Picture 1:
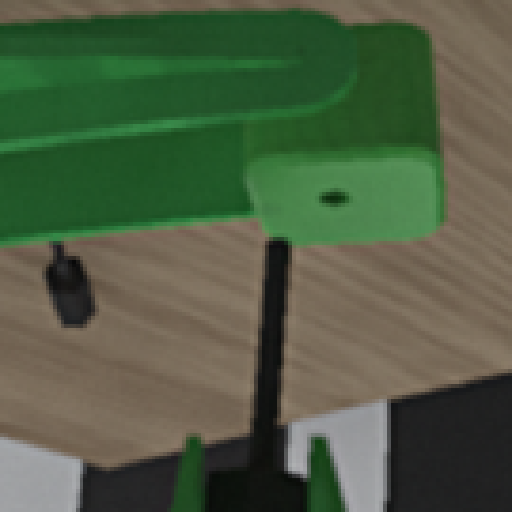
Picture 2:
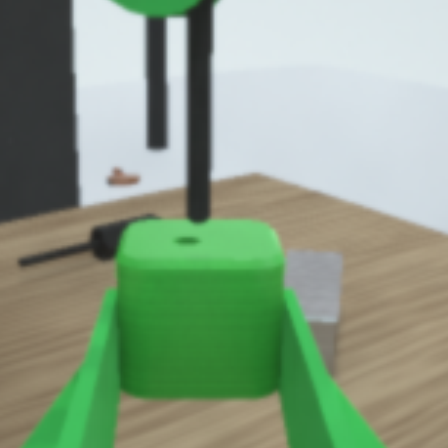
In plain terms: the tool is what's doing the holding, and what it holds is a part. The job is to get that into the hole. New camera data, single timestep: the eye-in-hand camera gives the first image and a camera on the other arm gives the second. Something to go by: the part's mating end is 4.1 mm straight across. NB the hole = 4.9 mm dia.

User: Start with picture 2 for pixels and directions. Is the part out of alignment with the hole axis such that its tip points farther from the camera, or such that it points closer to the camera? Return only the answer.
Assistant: Farther
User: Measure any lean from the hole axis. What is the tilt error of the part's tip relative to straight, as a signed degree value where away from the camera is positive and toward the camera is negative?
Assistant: +4°
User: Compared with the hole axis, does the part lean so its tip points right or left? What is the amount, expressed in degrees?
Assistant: 0 degrees
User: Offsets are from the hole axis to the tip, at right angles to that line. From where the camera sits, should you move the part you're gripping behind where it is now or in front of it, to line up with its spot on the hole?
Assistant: Behind
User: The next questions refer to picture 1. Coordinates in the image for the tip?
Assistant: (279,240)
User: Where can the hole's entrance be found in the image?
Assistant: (334,198)
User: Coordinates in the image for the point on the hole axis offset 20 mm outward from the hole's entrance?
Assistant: (337,316)
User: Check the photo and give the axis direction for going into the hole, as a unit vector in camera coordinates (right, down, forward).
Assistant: [0.01, -0.97, 0.23]
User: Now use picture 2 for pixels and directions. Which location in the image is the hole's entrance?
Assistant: (187,240)
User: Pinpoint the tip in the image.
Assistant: (198,221)
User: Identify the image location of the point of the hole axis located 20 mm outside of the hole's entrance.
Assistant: (187,127)
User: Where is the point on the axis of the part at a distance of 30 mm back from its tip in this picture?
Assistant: (199,38)
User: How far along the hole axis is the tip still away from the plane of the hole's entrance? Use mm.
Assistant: 6 mm
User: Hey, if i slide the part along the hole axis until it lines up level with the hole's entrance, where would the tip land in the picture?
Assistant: (198,254)
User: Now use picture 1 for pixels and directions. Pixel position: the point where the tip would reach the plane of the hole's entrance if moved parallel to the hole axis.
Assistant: (279,208)
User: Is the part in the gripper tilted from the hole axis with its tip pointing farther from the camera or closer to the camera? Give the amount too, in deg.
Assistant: Closer, 1 degree
